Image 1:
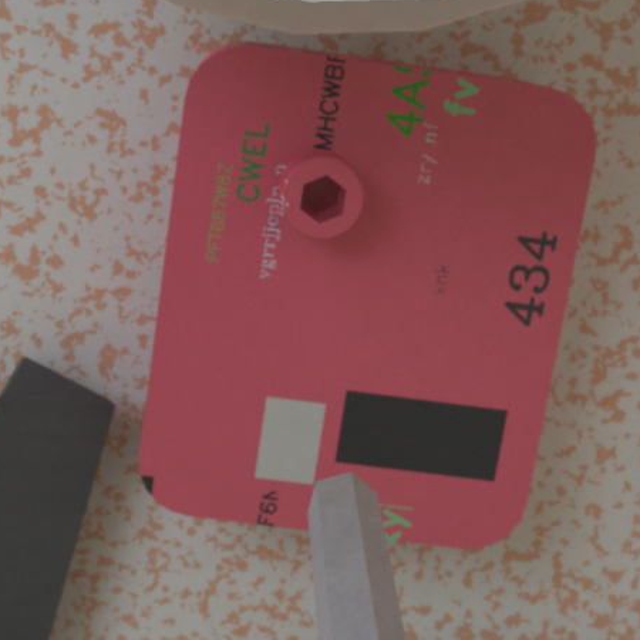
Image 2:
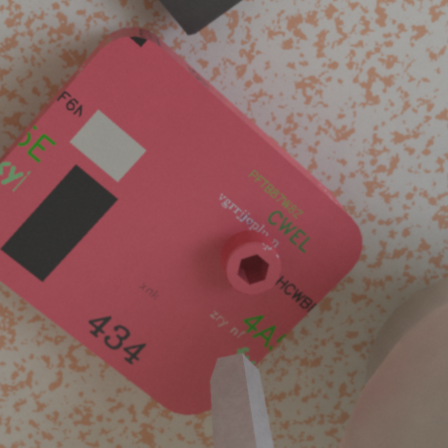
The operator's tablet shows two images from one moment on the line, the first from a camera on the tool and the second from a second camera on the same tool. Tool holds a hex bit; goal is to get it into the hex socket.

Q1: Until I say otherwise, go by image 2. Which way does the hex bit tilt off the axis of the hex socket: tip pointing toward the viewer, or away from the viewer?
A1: Away
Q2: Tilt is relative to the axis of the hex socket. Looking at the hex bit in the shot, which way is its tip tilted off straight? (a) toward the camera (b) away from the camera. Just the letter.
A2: b
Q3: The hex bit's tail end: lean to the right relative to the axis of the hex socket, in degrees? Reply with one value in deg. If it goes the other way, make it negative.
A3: -3
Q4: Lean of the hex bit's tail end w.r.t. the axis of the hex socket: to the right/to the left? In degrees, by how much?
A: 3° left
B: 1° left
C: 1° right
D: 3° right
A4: A
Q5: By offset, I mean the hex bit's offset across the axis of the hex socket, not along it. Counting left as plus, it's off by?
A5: 8.3 mm
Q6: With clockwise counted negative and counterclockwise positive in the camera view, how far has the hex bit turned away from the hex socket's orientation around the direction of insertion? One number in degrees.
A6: -5°
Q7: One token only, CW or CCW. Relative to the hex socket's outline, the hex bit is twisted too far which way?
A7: CW
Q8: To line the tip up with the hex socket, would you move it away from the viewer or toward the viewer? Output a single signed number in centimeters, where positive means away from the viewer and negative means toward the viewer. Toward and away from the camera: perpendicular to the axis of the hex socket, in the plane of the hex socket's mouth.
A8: +1.57
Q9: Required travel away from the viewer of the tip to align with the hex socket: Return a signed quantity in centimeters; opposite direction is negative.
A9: +1.57
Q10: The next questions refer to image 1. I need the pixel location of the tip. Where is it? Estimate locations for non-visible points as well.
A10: (342, 500)
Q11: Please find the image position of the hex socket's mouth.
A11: (323, 199)
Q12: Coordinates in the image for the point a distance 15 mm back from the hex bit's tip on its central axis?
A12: (355, 599)
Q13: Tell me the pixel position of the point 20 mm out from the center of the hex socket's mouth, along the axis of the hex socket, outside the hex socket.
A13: (335, 225)
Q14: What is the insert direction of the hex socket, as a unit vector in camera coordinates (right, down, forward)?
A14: [-0.02, -0.19, 0.98]
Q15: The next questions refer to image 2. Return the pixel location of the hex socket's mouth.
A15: (253, 269)
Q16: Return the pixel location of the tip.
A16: (234, 374)
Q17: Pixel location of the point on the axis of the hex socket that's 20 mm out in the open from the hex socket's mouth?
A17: (268, 310)
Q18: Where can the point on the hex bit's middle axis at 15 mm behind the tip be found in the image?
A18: (241, 433)
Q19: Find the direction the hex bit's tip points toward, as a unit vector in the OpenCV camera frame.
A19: [0.03, -0.17, 0.98]
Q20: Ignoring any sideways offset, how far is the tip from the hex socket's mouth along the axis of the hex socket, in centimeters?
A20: 6.44 cm
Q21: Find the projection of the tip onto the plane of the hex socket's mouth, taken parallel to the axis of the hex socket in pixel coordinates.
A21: (196, 216)
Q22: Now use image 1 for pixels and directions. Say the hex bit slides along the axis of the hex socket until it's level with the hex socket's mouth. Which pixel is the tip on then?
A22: (300, 313)
